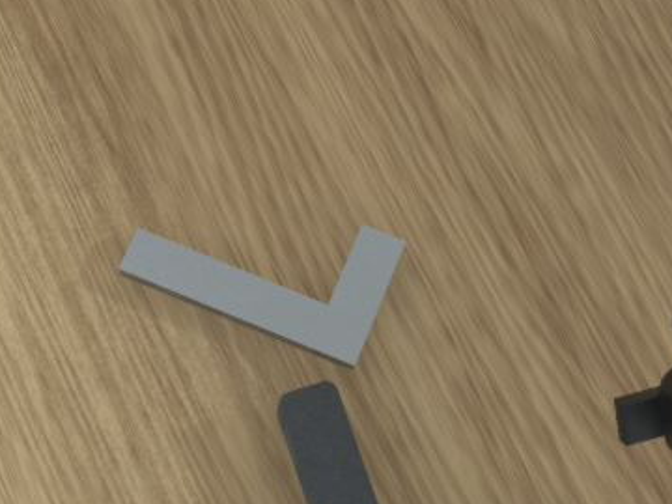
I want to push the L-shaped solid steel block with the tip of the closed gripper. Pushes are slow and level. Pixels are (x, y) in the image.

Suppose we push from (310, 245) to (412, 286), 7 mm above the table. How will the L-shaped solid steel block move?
It slides, and turns clockwise by about 20° (seen from above).
